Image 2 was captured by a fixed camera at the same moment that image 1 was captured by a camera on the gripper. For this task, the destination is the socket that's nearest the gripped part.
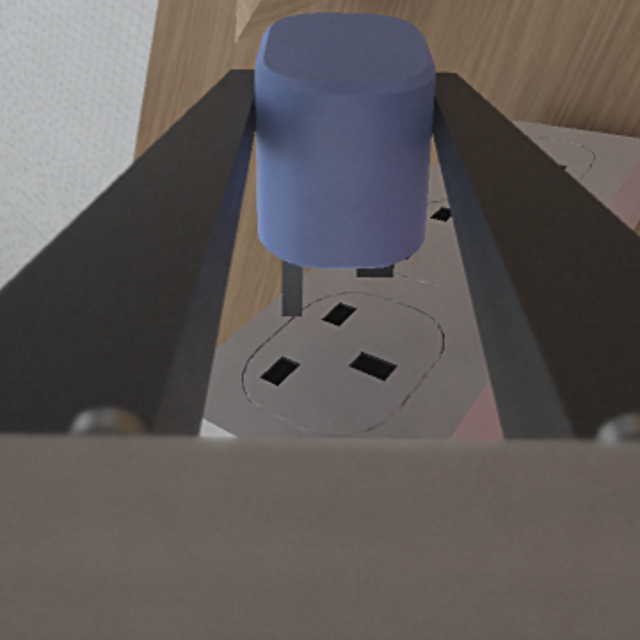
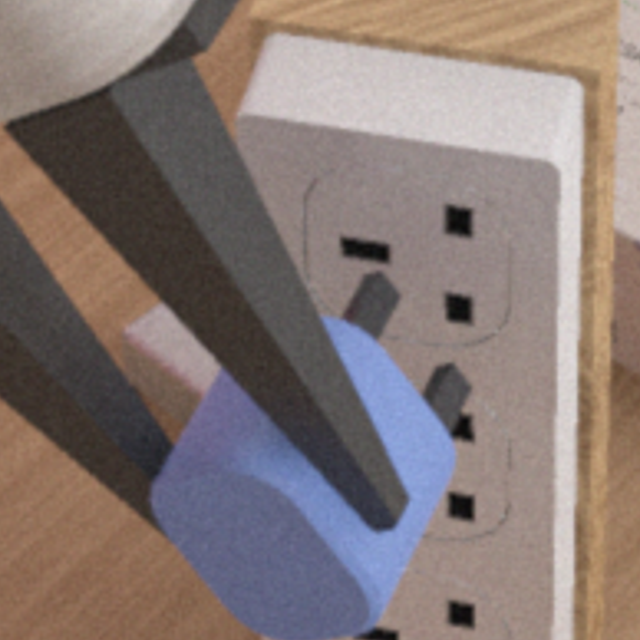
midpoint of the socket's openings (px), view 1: (344, 354)
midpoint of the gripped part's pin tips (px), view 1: (339, 272)
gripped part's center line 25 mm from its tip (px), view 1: (342, 170)
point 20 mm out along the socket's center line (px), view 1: (335, 274)
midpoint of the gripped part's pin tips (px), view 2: (379, 339)
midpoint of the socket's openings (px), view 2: (406, 257)
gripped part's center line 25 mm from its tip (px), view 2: (325, 440)
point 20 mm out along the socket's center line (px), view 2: (381, 337)
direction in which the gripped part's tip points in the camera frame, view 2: [0.42, -0.56, 0.71]
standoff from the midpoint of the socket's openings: 19.9 mm
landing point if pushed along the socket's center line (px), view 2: (404, 260)
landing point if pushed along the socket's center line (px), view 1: (349, 352)
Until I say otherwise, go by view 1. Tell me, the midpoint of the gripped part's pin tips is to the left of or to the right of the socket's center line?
right
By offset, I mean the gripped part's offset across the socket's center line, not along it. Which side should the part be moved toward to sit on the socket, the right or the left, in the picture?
left
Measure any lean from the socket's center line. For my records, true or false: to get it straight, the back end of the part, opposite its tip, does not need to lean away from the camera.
False
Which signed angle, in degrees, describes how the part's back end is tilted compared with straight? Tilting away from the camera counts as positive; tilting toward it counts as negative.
-5°
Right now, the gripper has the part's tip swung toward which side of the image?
Left
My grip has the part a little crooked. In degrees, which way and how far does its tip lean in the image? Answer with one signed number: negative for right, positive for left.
7°
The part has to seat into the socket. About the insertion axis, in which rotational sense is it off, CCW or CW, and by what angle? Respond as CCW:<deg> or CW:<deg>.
CCW:36
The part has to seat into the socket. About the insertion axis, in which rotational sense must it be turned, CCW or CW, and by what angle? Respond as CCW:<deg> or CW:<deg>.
CW:36
